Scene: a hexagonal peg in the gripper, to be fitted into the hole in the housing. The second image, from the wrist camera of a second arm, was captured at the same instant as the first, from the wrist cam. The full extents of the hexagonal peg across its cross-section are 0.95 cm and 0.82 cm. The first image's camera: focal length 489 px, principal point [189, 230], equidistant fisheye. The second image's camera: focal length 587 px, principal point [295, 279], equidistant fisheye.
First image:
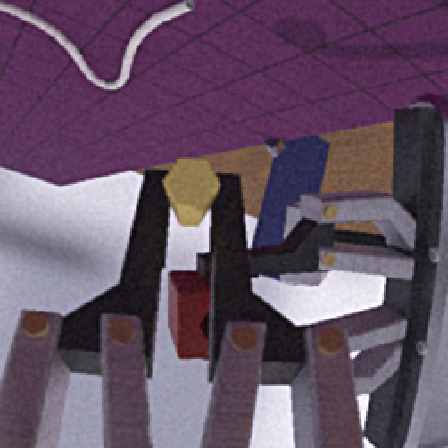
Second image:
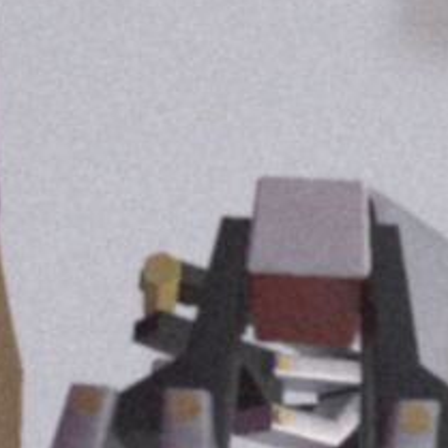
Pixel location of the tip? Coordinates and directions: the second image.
[161, 268]
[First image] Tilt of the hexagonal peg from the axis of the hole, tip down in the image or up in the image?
down
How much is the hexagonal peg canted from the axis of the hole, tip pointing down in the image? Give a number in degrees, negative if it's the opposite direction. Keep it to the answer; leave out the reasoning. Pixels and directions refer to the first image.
13.2
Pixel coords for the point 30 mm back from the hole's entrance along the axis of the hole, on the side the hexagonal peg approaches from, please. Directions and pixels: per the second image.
[302, 364]
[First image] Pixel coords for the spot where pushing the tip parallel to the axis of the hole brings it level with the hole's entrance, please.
[188, 210]
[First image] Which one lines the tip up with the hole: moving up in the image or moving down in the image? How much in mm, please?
down, 33 mm
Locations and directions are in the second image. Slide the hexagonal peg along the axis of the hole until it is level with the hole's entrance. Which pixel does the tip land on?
[159, 262]
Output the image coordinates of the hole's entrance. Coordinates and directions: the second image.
[306, 300]
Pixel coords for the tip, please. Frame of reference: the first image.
[190, 211]
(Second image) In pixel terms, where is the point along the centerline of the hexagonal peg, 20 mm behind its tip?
[159, 302]
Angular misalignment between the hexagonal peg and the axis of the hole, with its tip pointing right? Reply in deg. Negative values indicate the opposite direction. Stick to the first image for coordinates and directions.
8.4
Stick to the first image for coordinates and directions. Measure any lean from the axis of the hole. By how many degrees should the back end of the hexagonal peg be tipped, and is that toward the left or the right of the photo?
8.4°, toward the right.
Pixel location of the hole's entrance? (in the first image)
[215, 325]
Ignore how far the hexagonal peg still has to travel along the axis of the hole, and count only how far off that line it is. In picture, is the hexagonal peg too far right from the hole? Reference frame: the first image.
No
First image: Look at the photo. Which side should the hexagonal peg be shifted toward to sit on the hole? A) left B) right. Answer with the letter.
B
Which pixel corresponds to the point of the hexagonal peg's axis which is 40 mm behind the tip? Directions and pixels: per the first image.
[191, 189]
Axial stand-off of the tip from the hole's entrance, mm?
2 mm
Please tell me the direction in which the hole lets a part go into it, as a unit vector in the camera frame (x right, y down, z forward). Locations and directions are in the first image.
[-0.15, -0.17, 0.97]
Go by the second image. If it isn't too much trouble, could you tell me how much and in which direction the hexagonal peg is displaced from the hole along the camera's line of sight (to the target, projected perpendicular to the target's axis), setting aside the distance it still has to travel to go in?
15 mm away from the camera
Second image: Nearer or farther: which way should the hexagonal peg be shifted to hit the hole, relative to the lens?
Nearer
